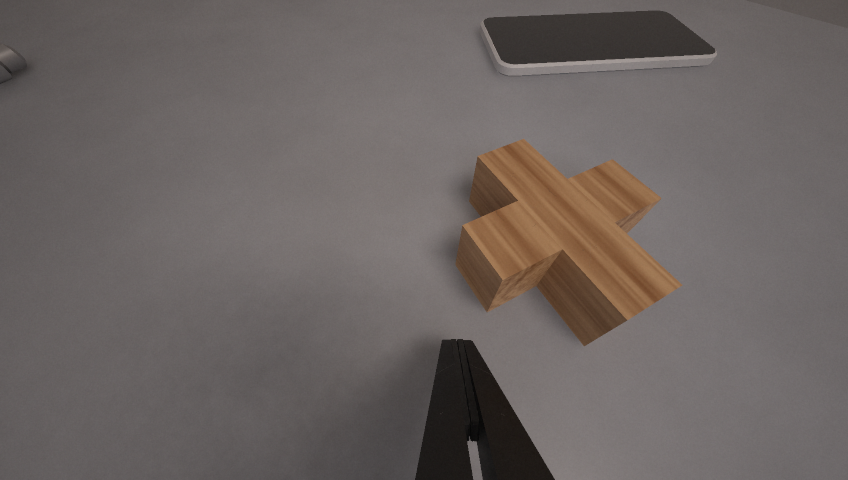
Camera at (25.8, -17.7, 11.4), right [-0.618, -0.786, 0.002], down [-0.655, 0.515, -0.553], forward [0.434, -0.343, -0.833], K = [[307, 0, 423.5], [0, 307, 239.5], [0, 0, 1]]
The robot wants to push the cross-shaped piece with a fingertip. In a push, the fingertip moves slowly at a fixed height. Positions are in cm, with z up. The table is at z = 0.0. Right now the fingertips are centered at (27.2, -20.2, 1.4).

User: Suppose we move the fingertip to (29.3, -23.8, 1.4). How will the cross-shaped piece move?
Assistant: It slides, and turns clockwise by about 15° (seen from above).

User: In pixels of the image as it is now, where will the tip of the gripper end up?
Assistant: (490, 241)

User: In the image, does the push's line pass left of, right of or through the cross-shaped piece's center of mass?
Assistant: Left of it

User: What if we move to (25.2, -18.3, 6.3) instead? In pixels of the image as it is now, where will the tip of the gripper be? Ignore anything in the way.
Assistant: (482, 451)

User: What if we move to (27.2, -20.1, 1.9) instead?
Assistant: (455, 342)

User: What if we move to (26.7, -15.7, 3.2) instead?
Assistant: (320, 473)

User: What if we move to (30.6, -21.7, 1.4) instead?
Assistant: (427, 248)
